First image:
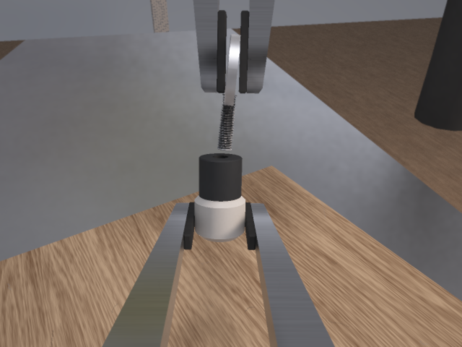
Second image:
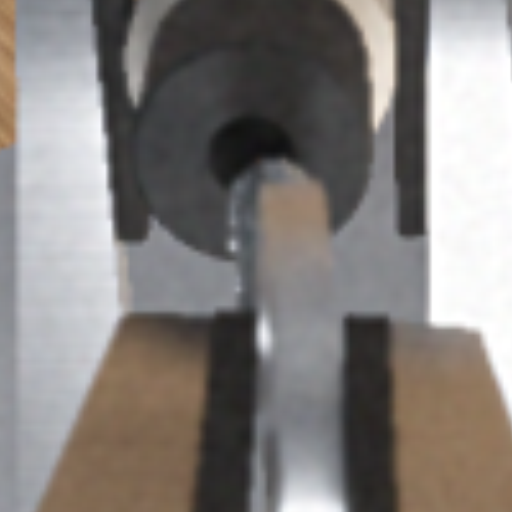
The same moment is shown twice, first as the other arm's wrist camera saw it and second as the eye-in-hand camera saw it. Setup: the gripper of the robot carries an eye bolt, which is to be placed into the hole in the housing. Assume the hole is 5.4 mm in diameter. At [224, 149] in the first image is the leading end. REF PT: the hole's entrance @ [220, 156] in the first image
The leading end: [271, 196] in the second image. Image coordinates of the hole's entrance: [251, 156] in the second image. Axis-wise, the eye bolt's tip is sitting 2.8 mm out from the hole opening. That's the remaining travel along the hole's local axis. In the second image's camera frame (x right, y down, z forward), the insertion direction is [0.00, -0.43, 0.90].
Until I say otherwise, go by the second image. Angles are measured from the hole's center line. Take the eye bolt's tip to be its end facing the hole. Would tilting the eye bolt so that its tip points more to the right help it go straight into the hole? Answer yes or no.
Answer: yes
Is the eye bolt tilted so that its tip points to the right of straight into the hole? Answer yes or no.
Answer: no
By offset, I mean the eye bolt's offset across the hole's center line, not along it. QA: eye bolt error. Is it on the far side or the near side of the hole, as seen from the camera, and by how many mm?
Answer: Far side, 1.2 mm
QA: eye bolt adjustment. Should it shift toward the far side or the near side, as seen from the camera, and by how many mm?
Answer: Near side, 1.2 mm
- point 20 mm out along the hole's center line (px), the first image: [221, 95]
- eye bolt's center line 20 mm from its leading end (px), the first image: [230, 86]
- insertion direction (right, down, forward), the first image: [-0.01, 0.97, 0.25]
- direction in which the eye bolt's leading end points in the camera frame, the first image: [-0.10, 0.97, 0.24]
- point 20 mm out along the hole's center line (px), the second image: [236, 307]
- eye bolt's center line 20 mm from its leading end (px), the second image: [290, 353]
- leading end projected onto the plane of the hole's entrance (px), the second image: [272, 177]
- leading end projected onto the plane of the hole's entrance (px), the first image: [224, 157]
